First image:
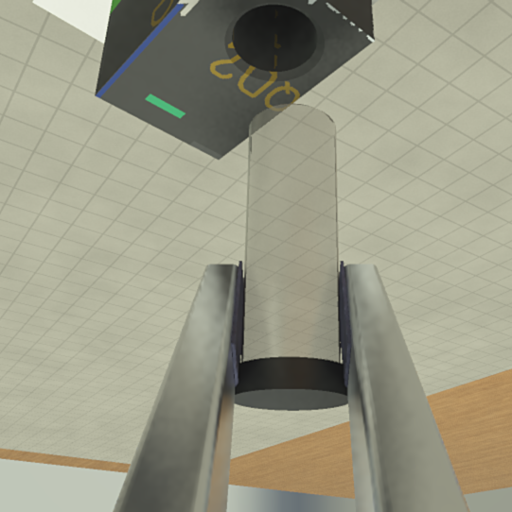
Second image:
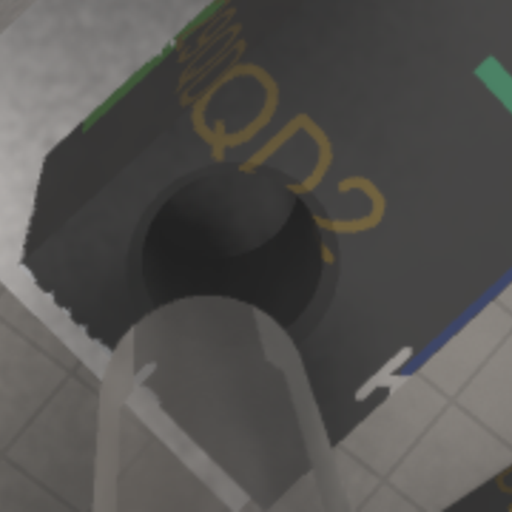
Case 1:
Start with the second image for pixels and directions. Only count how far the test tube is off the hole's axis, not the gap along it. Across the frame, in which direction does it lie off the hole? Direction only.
left

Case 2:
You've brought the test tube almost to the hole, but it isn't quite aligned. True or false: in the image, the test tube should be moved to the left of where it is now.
False

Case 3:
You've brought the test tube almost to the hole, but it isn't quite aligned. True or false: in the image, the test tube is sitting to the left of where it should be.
True

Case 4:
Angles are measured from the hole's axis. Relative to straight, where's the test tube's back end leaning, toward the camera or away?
It's leaning toward the camera.

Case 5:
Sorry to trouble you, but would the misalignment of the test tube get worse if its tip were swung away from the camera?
Yes

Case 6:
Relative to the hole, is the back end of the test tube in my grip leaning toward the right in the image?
Yes
